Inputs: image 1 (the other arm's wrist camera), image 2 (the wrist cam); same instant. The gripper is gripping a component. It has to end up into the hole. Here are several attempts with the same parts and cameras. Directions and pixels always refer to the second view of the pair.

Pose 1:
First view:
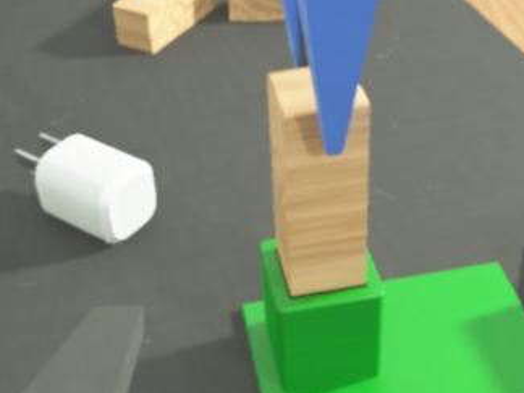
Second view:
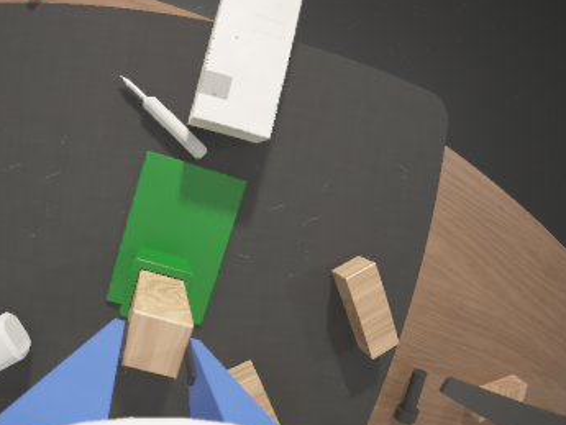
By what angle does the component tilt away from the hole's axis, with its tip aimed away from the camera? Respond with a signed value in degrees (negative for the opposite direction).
0

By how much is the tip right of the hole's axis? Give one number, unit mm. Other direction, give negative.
0.0

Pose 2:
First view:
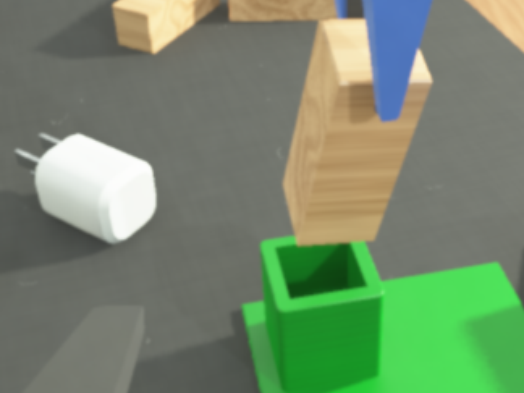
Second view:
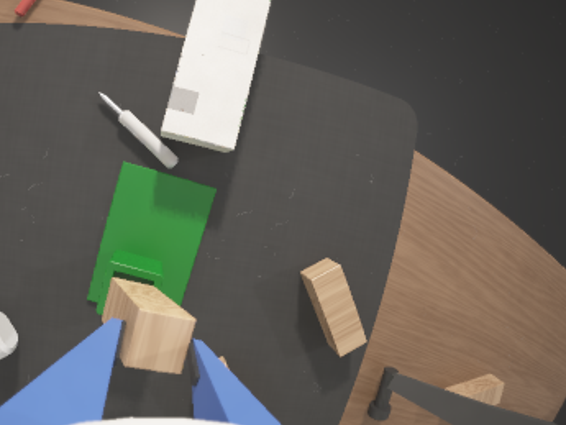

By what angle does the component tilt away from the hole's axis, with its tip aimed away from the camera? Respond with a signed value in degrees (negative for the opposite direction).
7

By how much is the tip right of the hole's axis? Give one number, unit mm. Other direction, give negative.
0.1
